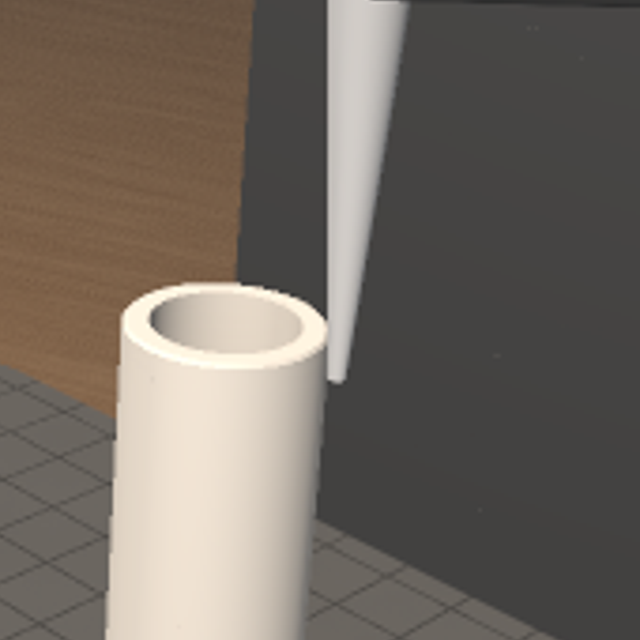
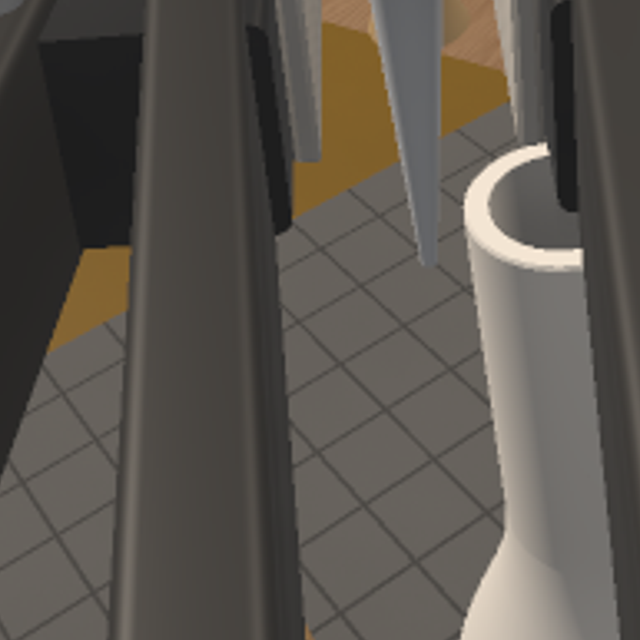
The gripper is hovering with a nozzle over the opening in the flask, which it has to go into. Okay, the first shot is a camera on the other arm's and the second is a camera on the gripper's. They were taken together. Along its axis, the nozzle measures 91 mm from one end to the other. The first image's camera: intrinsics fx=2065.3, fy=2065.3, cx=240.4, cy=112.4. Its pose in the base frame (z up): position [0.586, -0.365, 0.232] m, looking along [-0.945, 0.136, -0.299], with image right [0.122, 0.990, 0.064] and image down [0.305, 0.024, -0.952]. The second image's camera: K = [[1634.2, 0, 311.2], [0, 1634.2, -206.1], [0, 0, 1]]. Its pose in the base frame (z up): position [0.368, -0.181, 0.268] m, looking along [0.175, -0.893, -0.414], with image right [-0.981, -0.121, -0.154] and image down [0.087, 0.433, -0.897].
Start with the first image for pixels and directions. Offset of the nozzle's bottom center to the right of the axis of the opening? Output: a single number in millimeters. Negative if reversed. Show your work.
Bottom at (336, 378), opening at (226, 321)
Gap along the axis ≈ 0.2 mm
Pushed straight in, it lands at (336, 380)
Its miss has a component of 114.0 px to the right
Scale that way ≈ 9.29 px/mm
Offset = 114.0 / 9.29 = 12.3 mm
Answer: +12.3
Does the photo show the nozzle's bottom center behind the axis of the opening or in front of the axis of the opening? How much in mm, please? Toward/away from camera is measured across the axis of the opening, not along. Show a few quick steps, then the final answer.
The first image: bottom at (336, 378), opening at (226, 321)
The second image: bottom at (429, 261), opening at (561, 200)
Let g be the gap along the axis, d the offset away from the first image's camera, and s the offset to the right in the first image
s ≈ 12.3 mm
In the first image it looks -5.1 mm out along the axis: 0.92 g + 0.39 d - 0.01 s = -5.1
In the second image it looks -15.5 mm across the axis (right is positive): 0.97 d - 0.23 s = -15.5
Solving: g = 0.1 mm, d = -13.1 mm
Answer: 13.1 mm in front
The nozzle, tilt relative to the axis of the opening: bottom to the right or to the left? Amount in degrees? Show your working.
Bottom at (336, 378)
30 mm back along its center line: (360, 100)
If it were straight, that would be at (359, 104)
The difference has a component of 0.7 px to the right
At about 9.95 px/mm, that's 0.7 / 9.95 = 0.1 mm
Its top leans asin(0.1 / 30) = 0° that way
Answer: 0°
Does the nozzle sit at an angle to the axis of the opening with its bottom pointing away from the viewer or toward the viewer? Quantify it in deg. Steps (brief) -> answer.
If it were straight, the nozzle would be seen about 66° from end-on
It's seen about 69° from end-on
Its top leans 69 - 66 = 3° away from the viewer, so its bottom points toward the viewer
Answer: 3° toward
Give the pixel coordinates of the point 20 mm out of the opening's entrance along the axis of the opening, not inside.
(237, 150)
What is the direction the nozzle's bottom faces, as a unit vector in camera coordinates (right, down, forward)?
[-0.07, 0.97, 0.24]
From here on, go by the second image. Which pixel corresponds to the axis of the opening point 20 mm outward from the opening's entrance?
(545, 58)
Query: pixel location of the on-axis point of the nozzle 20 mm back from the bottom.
(416, 118)
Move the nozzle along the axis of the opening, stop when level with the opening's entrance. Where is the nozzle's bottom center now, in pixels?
(429, 263)
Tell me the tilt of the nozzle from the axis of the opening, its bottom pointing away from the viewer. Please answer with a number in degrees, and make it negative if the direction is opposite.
+1
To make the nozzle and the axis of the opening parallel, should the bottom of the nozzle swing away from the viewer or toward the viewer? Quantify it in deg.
1° toward
